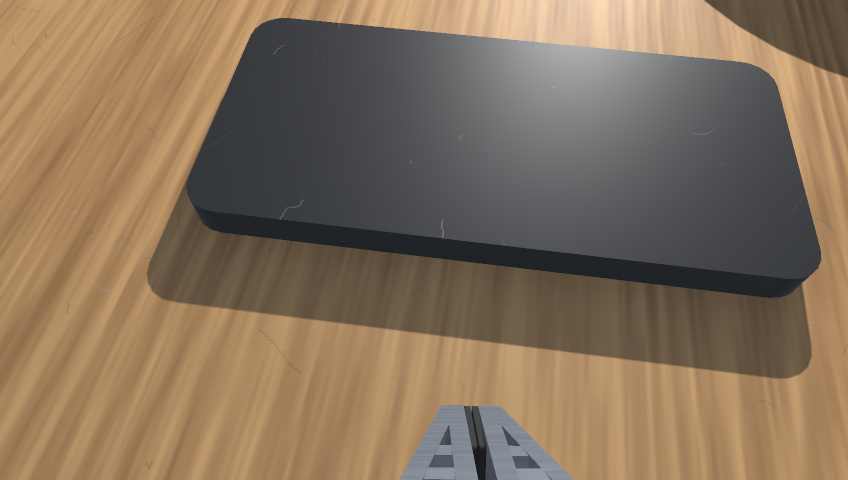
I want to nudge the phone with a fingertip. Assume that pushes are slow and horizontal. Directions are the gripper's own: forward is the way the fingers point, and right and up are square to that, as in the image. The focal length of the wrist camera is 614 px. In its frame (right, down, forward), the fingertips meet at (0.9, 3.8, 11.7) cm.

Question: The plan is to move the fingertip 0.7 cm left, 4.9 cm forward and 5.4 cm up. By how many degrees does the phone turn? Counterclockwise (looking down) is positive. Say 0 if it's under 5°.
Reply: -18
